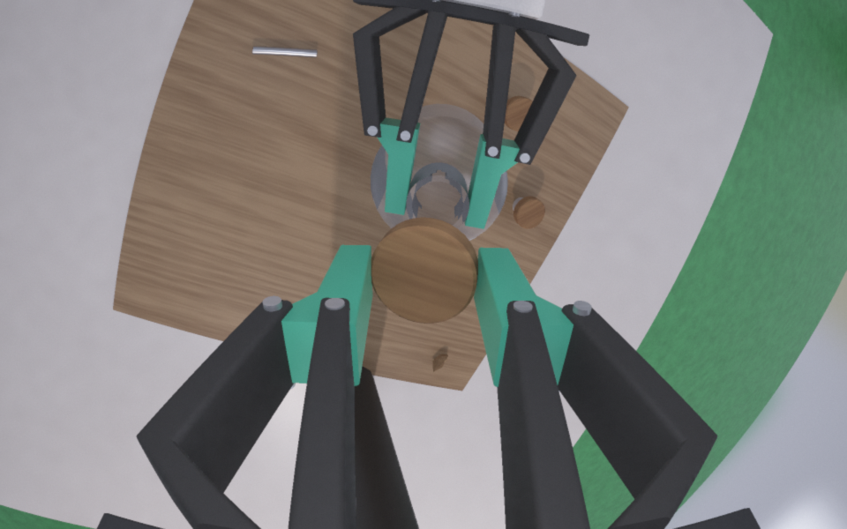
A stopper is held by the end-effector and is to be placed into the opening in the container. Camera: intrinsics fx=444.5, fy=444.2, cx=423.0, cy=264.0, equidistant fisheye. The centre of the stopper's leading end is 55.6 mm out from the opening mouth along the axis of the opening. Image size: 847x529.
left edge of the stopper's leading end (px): (409, 243)
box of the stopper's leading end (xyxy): [409, 221, 460, 269]
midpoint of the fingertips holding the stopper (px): (424, 273)
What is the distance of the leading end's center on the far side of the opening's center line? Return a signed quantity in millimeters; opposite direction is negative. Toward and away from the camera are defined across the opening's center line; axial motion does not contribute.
-4.1
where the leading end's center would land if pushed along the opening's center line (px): (437, 197)
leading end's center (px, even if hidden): (434, 246)
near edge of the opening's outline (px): (439, 181)
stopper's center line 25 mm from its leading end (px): (421, 278)
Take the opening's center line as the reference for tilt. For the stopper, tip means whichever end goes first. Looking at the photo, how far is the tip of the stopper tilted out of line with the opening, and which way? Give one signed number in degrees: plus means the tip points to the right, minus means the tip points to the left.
8°
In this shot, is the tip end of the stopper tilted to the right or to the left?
It's tilted to the right.
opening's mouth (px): (437, 205)
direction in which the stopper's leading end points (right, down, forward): [0.18, -0.42, 0.89]
